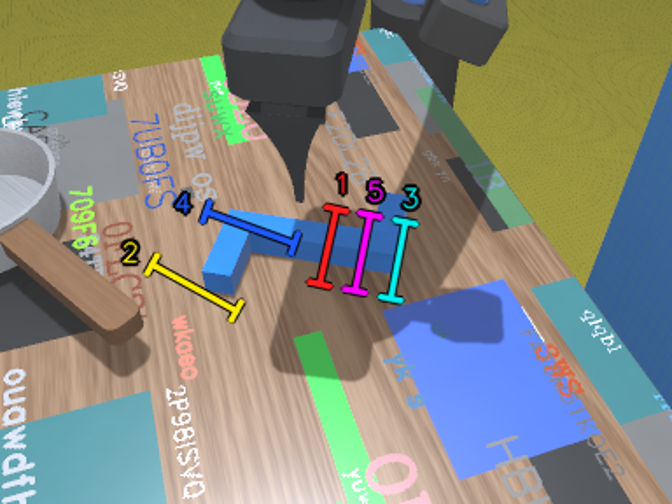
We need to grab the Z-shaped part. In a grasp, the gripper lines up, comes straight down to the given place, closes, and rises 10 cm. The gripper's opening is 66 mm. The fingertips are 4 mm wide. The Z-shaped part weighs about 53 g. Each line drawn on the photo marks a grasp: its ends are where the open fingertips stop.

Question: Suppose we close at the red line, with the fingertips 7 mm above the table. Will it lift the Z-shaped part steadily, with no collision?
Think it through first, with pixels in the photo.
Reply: Open fingertips: (319, 284) and (336, 209)
Way in: clear.
The fingers overlap it by 10 mm from their tips.
Width at the pads: 17 mm
Once gripped, the pads press on it head-on.
Weight: about 53 g
Center of mass: (311, 241), 11 mm horizontally from the middle of where it's gripped
The pads can hold that.
Answer: Yes.
